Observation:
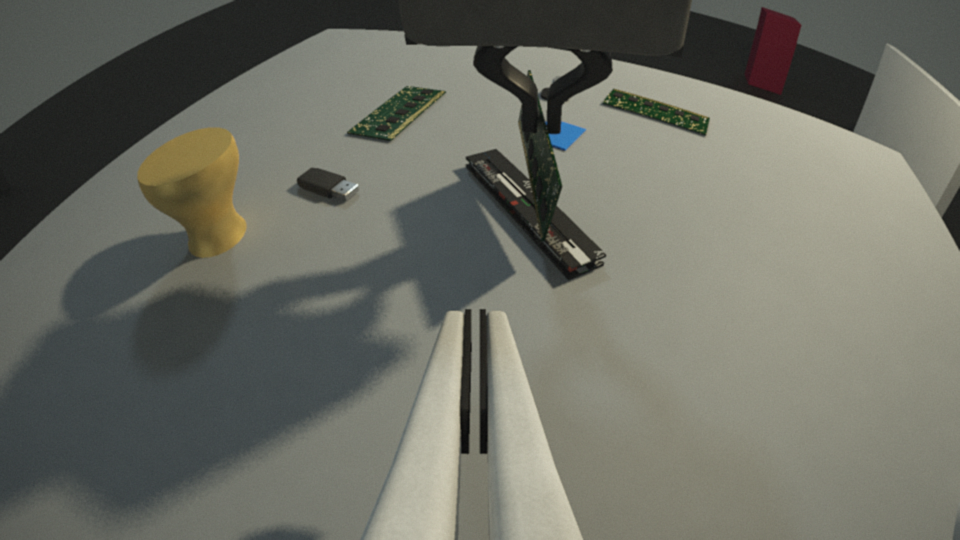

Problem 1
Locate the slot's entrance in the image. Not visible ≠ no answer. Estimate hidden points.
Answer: (525, 198)

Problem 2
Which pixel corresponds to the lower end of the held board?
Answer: (529, 174)

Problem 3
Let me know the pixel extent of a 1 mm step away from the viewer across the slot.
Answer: 1.1

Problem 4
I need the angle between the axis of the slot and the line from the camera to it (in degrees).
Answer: 54

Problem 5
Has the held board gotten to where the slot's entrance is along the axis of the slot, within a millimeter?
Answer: No

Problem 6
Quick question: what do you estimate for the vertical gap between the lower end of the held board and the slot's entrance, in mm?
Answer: 13.5

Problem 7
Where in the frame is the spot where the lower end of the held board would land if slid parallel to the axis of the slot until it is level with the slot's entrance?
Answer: (528, 194)

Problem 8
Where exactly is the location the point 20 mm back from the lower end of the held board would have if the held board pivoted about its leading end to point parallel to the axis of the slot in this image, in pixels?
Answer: (532, 142)

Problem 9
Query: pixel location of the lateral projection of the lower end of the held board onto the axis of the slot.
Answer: (527, 178)

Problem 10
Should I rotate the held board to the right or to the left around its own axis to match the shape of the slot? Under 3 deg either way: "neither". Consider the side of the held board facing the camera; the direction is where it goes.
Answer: Right

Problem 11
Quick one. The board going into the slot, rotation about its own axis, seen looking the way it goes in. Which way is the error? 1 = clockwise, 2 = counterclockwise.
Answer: 1

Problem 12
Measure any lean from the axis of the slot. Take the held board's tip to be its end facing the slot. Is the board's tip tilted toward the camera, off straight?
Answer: No.

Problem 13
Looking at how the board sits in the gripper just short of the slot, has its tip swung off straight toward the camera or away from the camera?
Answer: Its tip has swung 10° away from the camera.

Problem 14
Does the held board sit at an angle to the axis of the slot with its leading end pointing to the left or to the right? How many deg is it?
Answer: 6 deg left

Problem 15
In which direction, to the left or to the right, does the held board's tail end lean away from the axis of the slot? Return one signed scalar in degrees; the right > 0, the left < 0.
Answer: 6

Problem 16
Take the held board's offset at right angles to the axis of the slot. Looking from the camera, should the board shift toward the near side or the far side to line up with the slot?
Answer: Near side

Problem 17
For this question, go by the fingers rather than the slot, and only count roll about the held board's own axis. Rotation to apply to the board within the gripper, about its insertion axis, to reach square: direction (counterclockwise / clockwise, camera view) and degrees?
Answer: clockwise, 12°

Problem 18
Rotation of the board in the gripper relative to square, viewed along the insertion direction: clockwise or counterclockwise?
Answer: Counterclockwise
